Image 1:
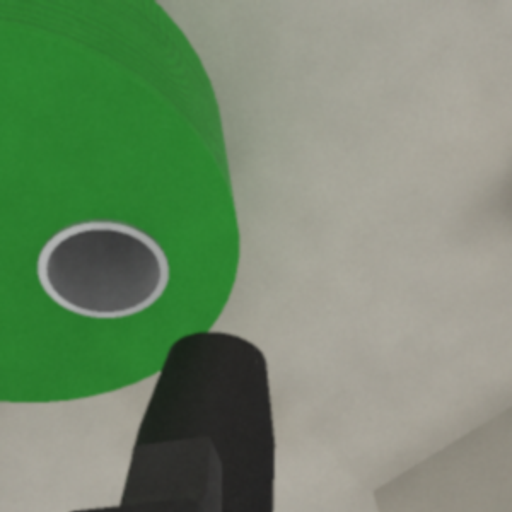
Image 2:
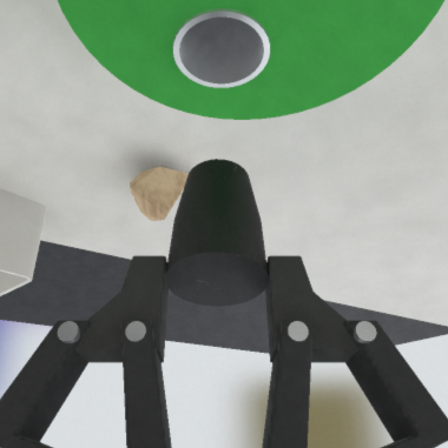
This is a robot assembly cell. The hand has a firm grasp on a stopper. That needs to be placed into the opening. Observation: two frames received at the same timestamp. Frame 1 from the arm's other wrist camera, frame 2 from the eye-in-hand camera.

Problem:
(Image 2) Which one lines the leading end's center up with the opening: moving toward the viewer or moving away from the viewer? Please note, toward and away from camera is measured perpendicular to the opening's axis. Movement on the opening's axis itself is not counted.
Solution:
toward
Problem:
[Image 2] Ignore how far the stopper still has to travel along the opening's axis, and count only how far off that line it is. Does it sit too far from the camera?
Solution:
Yes.
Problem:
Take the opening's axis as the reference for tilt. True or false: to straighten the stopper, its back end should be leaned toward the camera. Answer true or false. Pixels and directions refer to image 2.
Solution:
false
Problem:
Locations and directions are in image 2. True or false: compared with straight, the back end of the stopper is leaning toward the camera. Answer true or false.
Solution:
true
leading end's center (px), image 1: (217, 362)
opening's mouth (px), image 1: (104, 273)
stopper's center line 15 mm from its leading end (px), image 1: (207, 429)
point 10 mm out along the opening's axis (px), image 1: (103, 306)
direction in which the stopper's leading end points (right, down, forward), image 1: [0.12, -0.85, 0.52]
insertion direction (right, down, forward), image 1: [-0.08, -0.82, 0.57]
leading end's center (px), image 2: (218, 181)
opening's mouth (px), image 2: (221, 53)
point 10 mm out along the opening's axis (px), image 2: (221, 77)
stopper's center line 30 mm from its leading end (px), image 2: (217, 264)
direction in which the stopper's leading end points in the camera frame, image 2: [0.01, -0.75, 0.66]
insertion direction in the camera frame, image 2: [0.00, -0.87, 0.49]
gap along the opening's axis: 31 mm
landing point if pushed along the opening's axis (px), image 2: (218, 105)
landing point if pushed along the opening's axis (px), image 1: (204, 253)
